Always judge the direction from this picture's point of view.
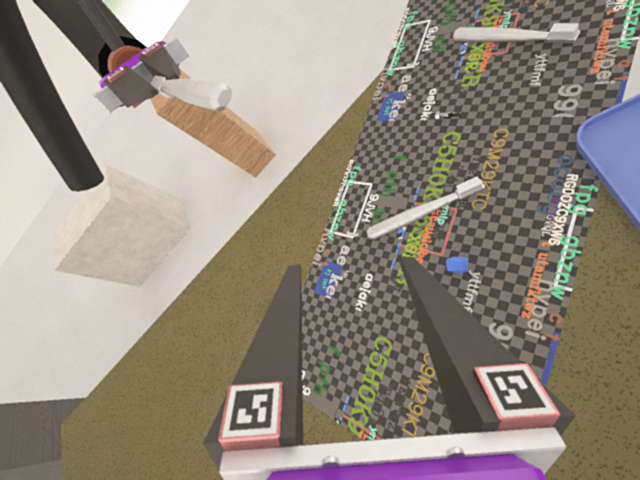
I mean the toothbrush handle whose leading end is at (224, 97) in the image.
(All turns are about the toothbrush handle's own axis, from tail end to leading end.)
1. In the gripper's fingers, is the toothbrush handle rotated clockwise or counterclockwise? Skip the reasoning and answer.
Counterclockwise
